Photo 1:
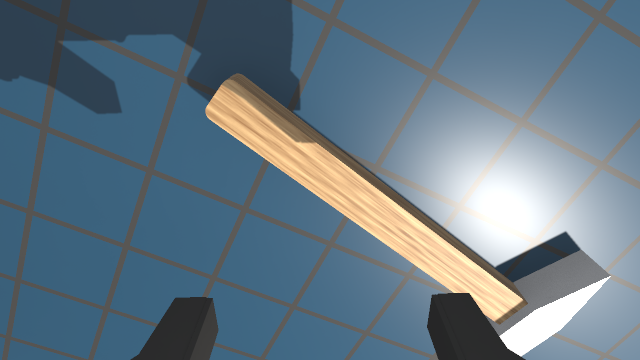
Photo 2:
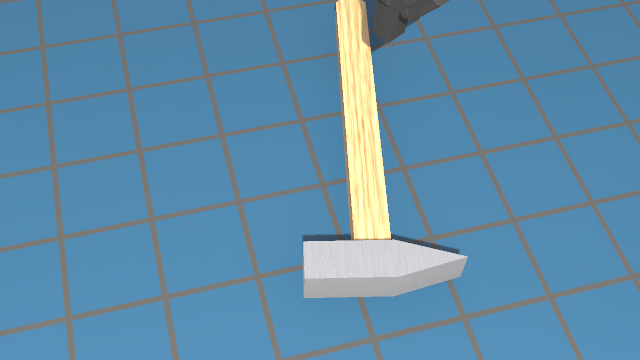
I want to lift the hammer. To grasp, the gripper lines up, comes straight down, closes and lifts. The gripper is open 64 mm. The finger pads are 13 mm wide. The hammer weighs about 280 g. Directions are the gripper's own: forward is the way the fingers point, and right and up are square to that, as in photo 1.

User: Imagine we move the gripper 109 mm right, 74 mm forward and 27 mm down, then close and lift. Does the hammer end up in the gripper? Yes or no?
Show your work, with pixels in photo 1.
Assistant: Open fingertips: (469, 241) and (592, 239)
Their height above the table: 6 mm
Way in: a finger hits the hammer at (452, 263).
Answer: No

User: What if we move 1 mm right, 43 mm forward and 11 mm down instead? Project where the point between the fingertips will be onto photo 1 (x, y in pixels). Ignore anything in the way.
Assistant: (322, 256)

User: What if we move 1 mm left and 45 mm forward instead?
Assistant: (318, 231)
